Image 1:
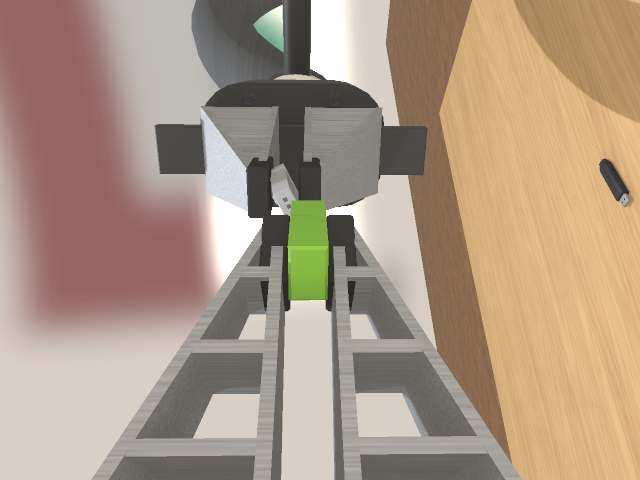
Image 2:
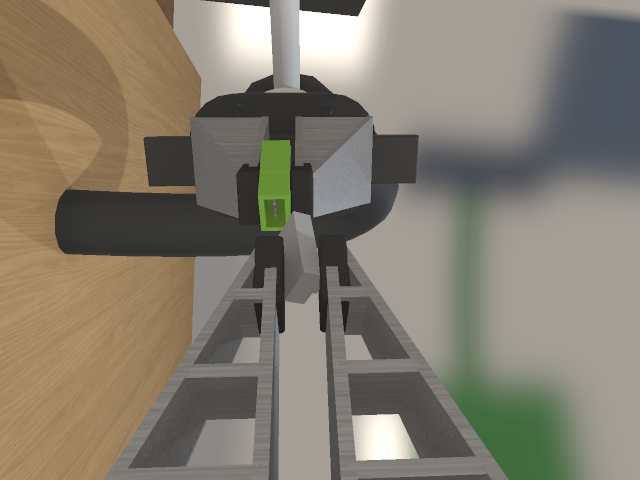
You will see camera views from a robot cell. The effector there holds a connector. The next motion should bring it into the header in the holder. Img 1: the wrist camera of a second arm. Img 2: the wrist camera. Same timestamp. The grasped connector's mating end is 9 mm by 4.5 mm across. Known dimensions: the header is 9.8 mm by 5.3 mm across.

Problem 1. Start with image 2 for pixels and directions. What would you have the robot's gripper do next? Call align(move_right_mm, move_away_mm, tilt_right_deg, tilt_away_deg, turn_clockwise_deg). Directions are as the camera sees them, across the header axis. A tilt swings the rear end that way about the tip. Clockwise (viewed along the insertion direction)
align(-4.7, 2.3, -7, -2, -26)
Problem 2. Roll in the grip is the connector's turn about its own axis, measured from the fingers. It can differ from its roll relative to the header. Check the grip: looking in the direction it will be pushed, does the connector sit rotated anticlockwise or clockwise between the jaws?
It sits rotated clockwise between the jaws.
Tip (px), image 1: [289, 206]
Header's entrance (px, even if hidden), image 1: [308, 224]
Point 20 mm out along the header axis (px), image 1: [308, 194]
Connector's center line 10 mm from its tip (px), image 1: [286, 193]
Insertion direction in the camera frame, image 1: [0.02, 0.44, -0.90]
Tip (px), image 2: [293, 224]
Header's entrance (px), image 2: [275, 213]
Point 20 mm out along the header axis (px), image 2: [272, 274]
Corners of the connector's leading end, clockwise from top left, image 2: [293, 210], [310, 214], [294, 238], [277, 235]
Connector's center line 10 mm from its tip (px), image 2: [298, 256]
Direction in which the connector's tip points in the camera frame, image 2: [-0.15, -0.74, 0.66]
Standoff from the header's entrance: 6 mm
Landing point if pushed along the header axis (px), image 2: [293, 207]
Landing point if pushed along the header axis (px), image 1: [288, 216]
